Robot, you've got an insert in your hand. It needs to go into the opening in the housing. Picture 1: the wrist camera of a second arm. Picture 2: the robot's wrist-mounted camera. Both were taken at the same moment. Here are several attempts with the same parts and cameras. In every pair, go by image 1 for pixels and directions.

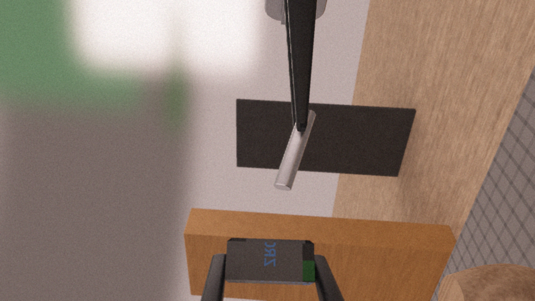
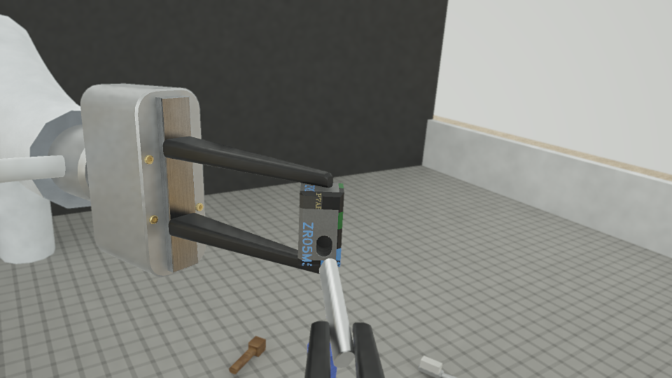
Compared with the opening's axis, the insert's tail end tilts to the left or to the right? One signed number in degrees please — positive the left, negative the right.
-16.7
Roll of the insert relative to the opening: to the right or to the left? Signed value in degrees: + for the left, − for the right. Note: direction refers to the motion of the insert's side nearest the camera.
22.5
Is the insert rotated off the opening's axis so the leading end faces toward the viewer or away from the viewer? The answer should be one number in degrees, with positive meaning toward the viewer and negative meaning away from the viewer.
8.7

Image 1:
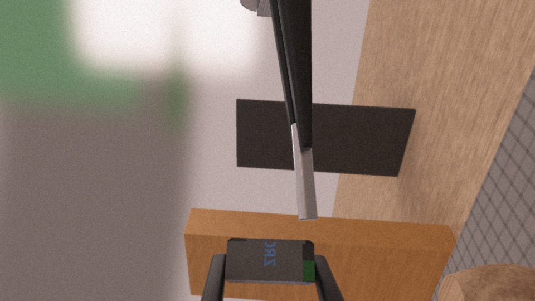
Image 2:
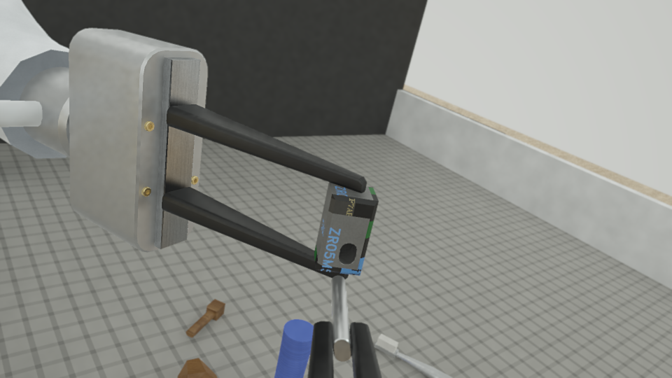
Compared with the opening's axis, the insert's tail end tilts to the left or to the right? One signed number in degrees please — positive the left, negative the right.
4.1
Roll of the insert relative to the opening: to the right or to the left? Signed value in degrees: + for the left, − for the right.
-17.5
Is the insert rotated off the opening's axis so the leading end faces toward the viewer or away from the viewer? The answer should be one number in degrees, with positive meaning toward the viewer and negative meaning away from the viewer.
-5.0

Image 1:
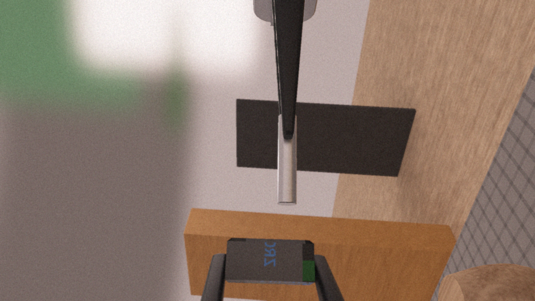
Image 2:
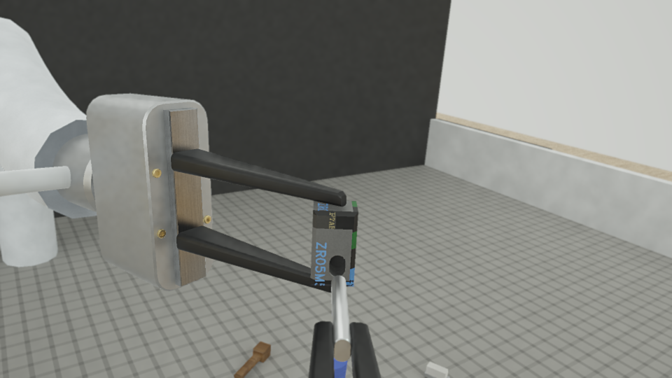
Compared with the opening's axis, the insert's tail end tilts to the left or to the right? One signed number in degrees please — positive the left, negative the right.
0.0
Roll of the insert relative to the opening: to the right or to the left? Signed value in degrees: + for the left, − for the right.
0.0
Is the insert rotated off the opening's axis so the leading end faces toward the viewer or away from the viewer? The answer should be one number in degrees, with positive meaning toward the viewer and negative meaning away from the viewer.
0.0
